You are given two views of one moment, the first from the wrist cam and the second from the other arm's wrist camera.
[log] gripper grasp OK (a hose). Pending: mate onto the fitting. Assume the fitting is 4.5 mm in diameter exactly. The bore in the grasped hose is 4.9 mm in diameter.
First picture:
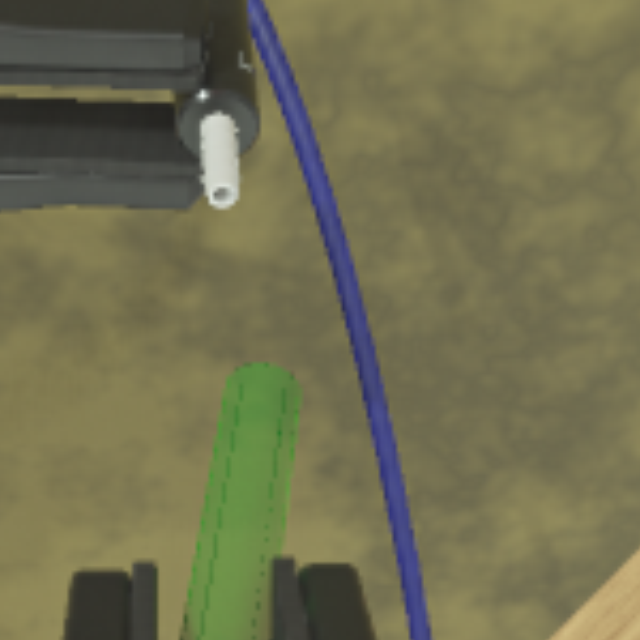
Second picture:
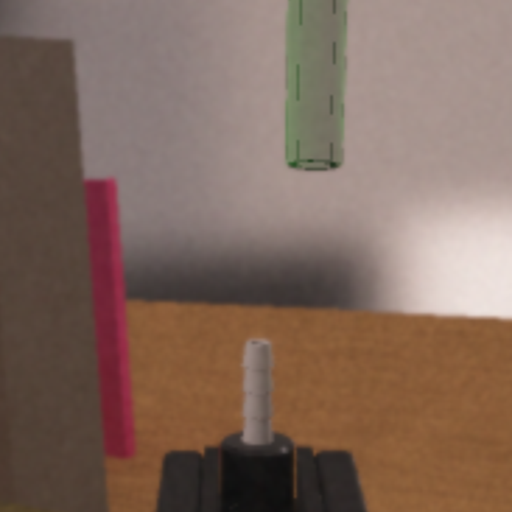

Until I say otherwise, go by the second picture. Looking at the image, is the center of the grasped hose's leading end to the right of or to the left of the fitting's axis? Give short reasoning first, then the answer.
Leading end at (313, 165), fitting at (258, 342)
Gap along the axis ≈ 25.2 mm
Pushed straight on, it lands at (312, 337)
Its miss has a component of 54.2 px to the right
Scale that way ≈ 6.93 px/mm
Offset = 54.2 / 6.93 = 7.8 mm
Answer: Right
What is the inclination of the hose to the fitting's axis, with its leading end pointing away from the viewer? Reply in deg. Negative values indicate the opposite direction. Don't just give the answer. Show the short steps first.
If it were straight, the hose would be seen about 88° from end-on
It's seen about 79° from end-on
Its rear end leans 88 - 79 = 9° toward the viewer, so its leading end points away from the viewer
Answer: 9
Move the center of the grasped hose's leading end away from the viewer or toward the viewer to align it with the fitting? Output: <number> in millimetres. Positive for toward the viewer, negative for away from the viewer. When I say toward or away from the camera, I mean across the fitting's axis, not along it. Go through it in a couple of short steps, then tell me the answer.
The second picture: leading end at (313, 165), fitting at (258, 342)
The first picture: leading end at (263, 389), fitting at (222, 195)
Let g be the gap along the axis, d the offset away from the second picture's camera, and s the offset to the right in the second picture
s ≈ 7.8 mm
In the second picture it looks 25.4 mm out along the axis: 0.98 g + 0.2 d - 0.01 s = 25.4
In the first picture it looks 2.9 mm across the axis (right is positive): 1.0 d - 0.1 s = 2.9
Solving: g = 25.2 mm, d = 3.7 mm
Answer: 3.7
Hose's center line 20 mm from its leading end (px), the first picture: (242, 528)
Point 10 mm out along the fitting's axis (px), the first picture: (226, 246)
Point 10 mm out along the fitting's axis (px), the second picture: (258, 273)
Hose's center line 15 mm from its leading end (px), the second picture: (316, 59)
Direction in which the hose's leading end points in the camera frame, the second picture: [0.00, 0.97, 0.26]
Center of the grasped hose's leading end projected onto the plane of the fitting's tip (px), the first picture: (250, 247)
